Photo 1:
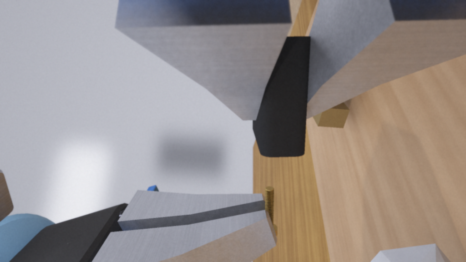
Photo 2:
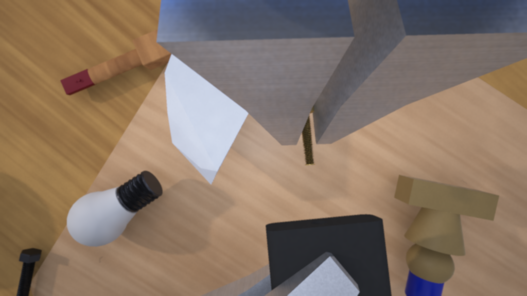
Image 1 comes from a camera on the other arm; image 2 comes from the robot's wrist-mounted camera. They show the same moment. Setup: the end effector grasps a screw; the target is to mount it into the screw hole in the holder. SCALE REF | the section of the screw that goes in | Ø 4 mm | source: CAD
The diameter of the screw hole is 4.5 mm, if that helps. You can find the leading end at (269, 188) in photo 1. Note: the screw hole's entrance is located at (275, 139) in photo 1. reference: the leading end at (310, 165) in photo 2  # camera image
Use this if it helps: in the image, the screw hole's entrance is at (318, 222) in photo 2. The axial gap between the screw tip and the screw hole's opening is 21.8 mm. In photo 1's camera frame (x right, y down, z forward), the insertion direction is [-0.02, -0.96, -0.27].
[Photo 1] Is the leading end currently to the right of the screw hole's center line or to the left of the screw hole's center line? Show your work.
Leading end at (269, 188), screw hole at (275, 139)
Gap along the axis ≈ 21.8 mm
Pushed straight in, it lands at (270, 141)
Its miss has a component of 5.0 px to the left
Scale that way ≈ 2.41 px/mm
Offset = 5.0 / 2.41 = 2.1 mm
So: Left

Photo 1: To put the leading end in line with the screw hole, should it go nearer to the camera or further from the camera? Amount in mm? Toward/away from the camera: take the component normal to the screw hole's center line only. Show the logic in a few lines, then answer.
Photo 1: leading end at (269, 188), screw hole at (275, 139)
Photo 2: leading end at (310, 165), screw hole at (318, 222)
Let g be the gap along the axis, d the offset away from photo 1's camera, and s the offset to the right in photo 1
s ≈ -2.1 mm
In photo 1 it looks 21.3 mm out along the axis: 0.95 g - 0.3 d = 21.3
In photo 2 it looks -1.0 mm across the axis (right is positive): 0.95 d - 0.32 s = -1.0
Solving: g = 21.9 mm, d = -1.8 mm
So: Further, 1.8 mm

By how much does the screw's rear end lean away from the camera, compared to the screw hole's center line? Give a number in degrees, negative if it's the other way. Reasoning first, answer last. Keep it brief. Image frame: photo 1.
Leading end at (269, 188)
10 mm back along its center line: (269, 208)
If it were straight, that would be at (269, 208)
The difference has a component of 0.1 px nearer to the camera
At about 1.22 px/mm, that's 0.1 / 1.22 = 0.1 mm
Its rear end leans asin(0.1 / 10) = 1° that way, so its leading end points further from the camera
So: -1
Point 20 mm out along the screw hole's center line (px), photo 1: (274, 182)
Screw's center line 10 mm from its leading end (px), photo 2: (307, 138)
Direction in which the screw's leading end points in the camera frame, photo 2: [0.10, 0.99, -0.07]
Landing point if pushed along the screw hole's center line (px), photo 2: (316, 223)

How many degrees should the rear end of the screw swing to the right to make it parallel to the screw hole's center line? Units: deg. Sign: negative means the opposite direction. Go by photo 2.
0

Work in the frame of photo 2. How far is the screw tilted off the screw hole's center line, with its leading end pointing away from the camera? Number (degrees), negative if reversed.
0
